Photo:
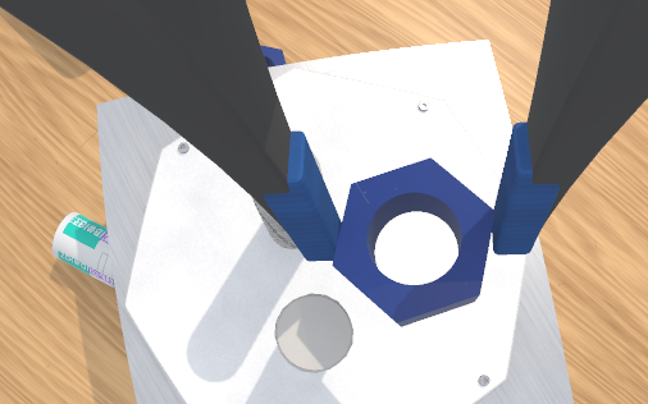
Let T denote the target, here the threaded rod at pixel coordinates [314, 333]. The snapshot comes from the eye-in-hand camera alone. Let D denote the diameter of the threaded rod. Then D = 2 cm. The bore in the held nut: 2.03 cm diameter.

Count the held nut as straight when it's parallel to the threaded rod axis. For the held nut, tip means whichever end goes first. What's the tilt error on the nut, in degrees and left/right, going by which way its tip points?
11.2° right

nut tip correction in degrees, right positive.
-11.2

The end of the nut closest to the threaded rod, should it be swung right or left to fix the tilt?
It should be swung left.

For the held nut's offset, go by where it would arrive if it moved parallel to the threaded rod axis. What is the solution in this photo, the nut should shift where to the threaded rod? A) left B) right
A

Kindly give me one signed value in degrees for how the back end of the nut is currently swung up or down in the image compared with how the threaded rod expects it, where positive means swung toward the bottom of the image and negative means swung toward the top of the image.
-2.5°

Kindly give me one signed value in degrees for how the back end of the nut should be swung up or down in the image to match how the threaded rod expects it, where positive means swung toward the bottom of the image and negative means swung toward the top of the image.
+2.5°

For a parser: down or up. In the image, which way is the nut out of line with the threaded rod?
up

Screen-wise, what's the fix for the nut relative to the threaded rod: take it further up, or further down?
Take it further down on the screen.

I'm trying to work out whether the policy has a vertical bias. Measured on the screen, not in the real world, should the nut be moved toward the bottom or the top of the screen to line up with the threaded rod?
Bottom
